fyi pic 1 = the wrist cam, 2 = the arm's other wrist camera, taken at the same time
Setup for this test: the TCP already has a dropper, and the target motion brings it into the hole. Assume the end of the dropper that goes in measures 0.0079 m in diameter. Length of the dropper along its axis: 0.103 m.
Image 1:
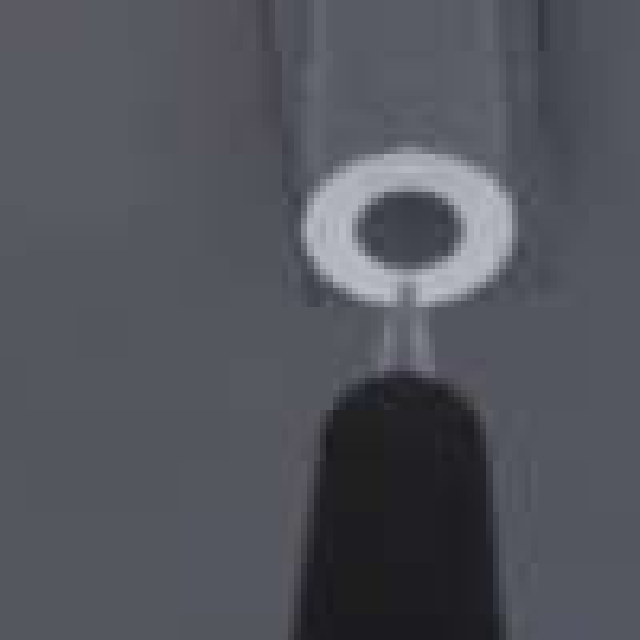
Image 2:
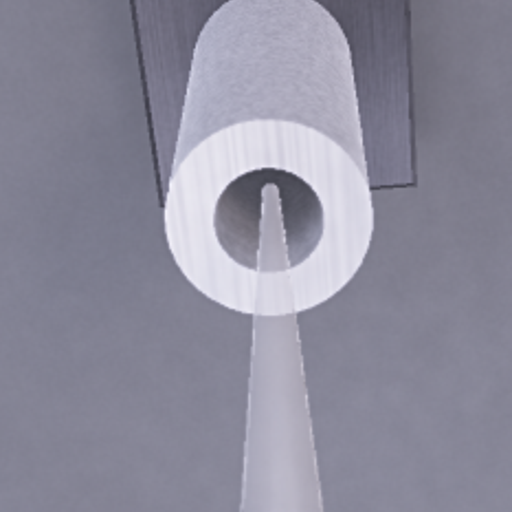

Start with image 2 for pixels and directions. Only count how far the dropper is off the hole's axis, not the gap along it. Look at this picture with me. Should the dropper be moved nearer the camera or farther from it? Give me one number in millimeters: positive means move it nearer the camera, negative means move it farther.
-4.9 mm
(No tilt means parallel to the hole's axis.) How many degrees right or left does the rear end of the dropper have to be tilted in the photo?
2° left.
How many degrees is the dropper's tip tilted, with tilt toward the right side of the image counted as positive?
-2°
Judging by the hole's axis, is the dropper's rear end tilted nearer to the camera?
No
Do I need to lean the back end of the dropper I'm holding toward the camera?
Yes.
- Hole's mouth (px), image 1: [409, 231]
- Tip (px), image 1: [406, 285]
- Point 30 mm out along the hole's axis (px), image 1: [415, 455]
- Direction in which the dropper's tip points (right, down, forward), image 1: [0.02, -0.16, 0.99]
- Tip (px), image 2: [270, 189]
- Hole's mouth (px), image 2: [268, 221]
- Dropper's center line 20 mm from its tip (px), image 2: [276, 347]
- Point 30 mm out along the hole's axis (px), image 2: [265, 354]
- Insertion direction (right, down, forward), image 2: [-0.01, -0.54, 0.84]
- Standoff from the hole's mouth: 3.2 mm
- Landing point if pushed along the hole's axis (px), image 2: [270, 177]
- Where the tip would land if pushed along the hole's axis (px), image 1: [406, 264]
